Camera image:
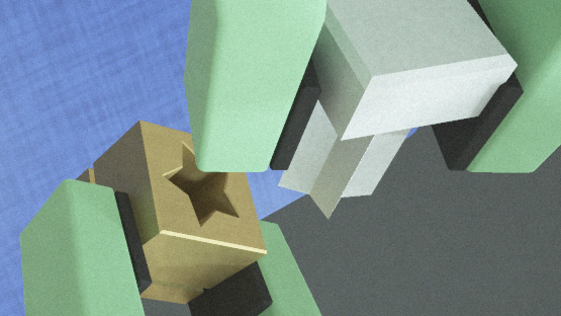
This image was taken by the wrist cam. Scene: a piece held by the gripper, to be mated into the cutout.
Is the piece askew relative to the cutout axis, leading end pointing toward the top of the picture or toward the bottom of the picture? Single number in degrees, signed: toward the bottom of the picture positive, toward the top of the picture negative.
+18
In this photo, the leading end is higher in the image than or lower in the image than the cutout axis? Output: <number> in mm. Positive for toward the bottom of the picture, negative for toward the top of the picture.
+9.4
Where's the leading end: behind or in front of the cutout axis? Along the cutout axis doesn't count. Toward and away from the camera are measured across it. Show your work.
Leading end at [322, 177], cutout at [203, 184]
Gap along the axis ≈ 14.4 mm
Pushed straight in, it lands at [259, 219]
Its miss has a component of 24.0 px away from the viewer
Scale that way ≈ 3.86 px/mm
Offset = 24.0 / 3.86 = 6.2 mm
Answer: behind
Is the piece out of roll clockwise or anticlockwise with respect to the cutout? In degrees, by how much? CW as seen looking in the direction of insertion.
anticlockwise, 7 degrees
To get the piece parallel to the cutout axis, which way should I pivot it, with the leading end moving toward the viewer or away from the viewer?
toward
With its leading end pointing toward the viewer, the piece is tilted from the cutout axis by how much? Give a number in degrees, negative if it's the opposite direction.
-23
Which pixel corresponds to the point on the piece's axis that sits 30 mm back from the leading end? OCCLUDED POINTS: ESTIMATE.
[388, 44]
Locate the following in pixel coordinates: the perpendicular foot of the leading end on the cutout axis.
[263, 139]
